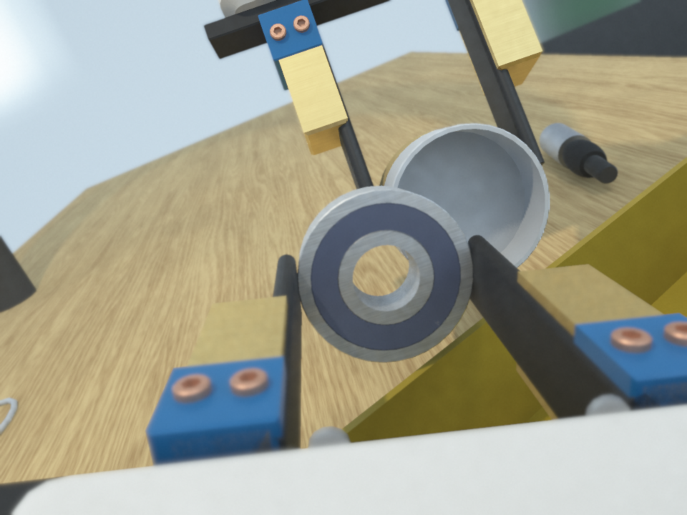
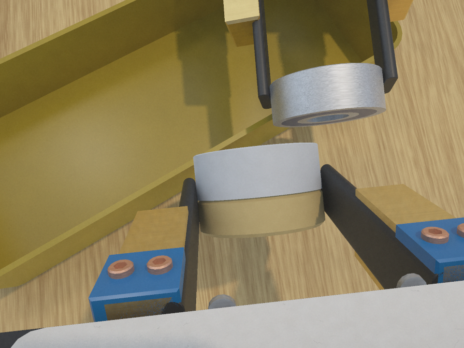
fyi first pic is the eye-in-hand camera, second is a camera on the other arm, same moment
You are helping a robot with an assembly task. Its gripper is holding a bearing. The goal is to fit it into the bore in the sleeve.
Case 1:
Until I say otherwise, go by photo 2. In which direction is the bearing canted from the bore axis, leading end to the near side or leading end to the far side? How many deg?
0 degrees
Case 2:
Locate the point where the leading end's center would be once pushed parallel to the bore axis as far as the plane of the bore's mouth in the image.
[330, 144]
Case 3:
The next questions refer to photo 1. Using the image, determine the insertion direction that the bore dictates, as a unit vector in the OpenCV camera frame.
[-0.06, -0.18, 0.98]
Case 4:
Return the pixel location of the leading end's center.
[378, 266]
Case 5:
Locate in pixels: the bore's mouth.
[470, 207]
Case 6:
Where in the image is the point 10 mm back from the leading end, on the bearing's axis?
[383, 273]
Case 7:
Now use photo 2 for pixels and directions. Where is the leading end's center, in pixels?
[327, 118]
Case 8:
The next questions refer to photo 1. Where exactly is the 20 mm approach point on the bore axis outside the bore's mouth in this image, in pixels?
[491, 213]
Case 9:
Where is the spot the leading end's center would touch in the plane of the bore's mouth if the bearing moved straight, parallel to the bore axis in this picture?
[374, 259]
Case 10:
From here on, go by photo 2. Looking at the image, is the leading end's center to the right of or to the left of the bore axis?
right
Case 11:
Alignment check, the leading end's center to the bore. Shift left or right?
left
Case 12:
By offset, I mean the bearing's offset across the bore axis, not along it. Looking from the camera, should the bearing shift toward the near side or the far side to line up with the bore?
Near side
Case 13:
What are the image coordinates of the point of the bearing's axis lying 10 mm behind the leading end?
[325, 94]
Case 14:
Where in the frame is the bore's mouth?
[254, 150]
